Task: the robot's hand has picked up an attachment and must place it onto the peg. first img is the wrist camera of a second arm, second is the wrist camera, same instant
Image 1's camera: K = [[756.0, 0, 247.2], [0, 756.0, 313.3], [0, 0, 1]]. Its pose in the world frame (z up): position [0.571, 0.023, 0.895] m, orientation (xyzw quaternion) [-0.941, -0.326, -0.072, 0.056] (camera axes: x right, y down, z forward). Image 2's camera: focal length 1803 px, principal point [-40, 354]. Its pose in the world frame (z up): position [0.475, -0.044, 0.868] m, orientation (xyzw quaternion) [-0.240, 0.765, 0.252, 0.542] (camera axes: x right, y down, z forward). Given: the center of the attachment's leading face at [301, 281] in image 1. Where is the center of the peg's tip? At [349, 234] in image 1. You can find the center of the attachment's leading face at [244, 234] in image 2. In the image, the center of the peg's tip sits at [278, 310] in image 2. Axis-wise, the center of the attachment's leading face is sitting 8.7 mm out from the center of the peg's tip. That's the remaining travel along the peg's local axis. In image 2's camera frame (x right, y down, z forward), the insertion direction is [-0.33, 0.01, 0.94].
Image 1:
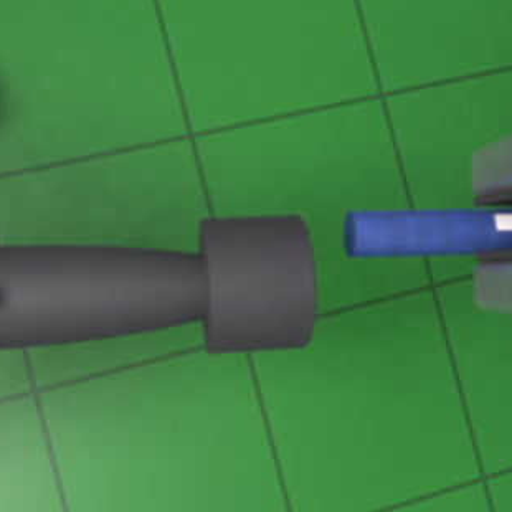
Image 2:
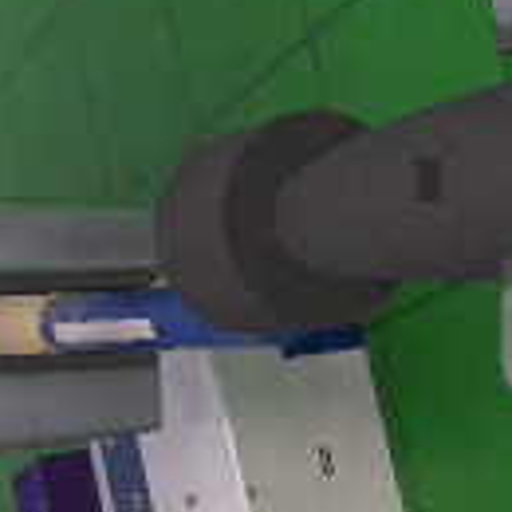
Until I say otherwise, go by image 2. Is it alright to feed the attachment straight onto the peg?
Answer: No. Move the attachment 7 mm down in the image and 7 mm away from the camera. Then slide it straight on.
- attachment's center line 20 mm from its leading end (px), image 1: [146, 289]
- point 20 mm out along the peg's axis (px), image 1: [208, 237]
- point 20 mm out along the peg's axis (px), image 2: [401, 303]
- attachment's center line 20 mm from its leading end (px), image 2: [371, 208]
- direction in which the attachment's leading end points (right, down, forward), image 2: [-0.33, 0.03, 0.94]
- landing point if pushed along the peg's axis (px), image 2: [198, 240]
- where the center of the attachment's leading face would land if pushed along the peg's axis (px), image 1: [366, 279]
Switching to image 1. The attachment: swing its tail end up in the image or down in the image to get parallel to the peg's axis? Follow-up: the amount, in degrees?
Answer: 1° up
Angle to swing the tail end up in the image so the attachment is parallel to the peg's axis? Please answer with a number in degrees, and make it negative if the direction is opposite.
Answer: 1
